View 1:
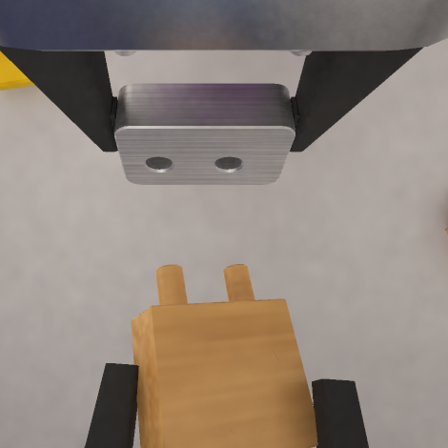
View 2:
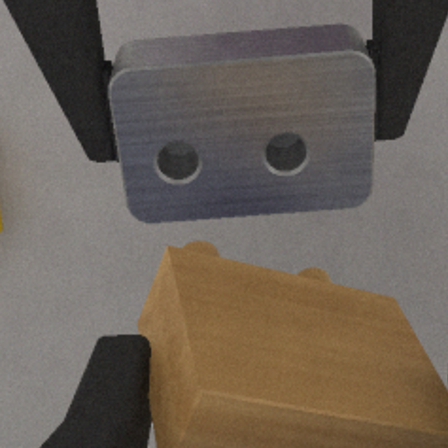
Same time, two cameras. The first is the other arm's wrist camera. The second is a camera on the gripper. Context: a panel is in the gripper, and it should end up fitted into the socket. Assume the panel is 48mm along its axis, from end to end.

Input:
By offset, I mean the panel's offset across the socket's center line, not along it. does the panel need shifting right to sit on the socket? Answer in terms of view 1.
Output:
no
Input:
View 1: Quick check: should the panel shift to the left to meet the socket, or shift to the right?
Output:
It should shift to the left.
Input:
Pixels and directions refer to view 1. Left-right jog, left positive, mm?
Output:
2.6 mm
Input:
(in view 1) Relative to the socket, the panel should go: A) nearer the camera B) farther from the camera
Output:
A
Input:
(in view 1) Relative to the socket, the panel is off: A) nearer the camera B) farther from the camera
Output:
B
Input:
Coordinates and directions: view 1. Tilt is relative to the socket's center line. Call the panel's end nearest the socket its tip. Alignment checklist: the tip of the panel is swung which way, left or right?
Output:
left
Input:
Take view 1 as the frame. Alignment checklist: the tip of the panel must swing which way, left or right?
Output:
right
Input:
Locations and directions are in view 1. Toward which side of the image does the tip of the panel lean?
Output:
Left
